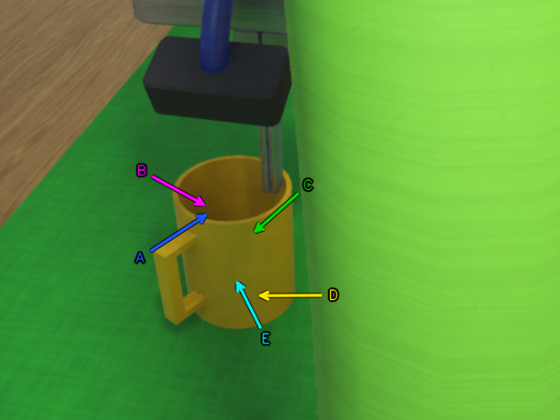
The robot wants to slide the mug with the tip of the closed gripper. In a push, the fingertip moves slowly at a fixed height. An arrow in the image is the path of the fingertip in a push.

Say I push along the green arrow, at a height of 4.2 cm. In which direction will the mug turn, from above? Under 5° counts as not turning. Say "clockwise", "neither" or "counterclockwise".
neither
